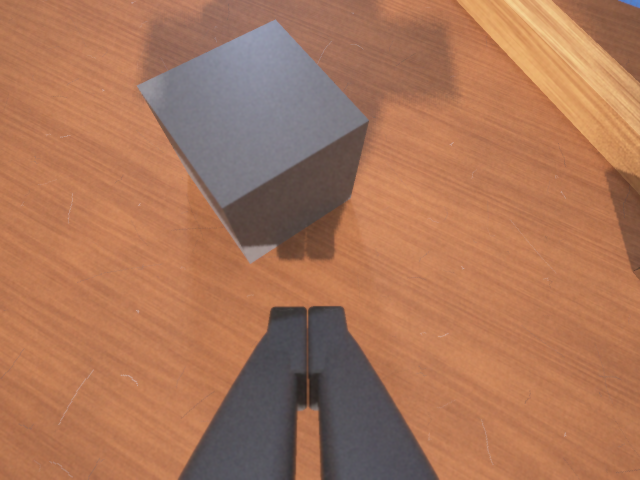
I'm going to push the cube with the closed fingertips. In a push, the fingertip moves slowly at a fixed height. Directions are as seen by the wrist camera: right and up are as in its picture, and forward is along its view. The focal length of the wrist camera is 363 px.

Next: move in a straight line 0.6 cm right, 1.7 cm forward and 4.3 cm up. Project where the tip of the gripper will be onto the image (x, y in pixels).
(329, 174)

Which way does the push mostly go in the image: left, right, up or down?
up

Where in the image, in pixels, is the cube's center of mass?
(261, 151)

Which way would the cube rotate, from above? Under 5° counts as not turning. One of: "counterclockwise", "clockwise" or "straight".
counterclockwise
